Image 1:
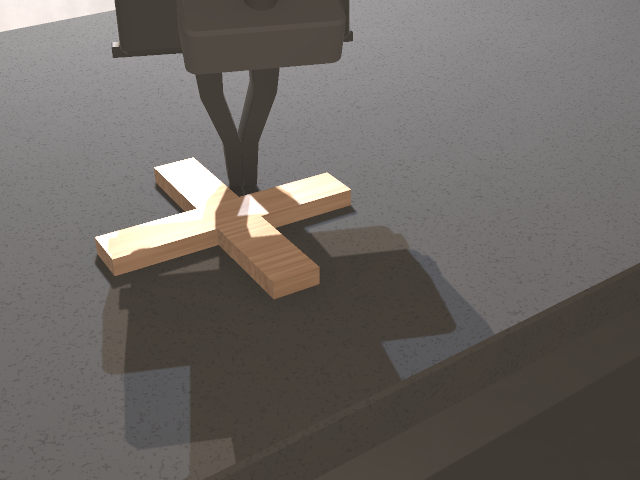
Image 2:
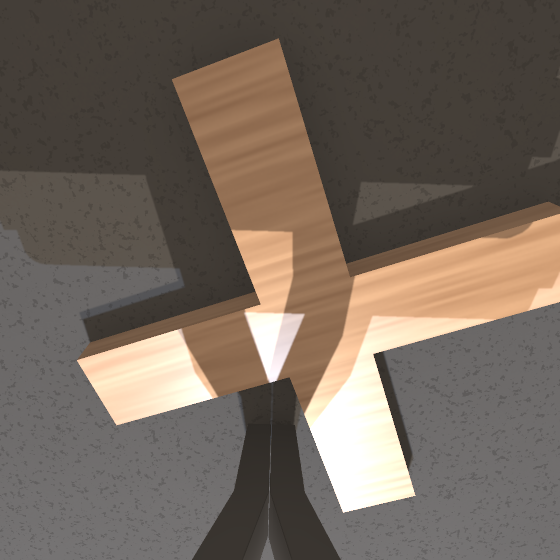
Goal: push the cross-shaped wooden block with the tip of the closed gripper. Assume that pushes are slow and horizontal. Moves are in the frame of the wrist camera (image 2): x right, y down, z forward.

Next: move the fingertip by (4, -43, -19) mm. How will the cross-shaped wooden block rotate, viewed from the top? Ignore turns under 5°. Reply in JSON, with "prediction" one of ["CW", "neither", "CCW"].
{"prediction": "CW"}

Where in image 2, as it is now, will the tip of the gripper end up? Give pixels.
(283, 325)

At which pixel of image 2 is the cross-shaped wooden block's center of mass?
(317, 321)

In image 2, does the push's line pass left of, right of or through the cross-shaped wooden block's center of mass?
Left of it
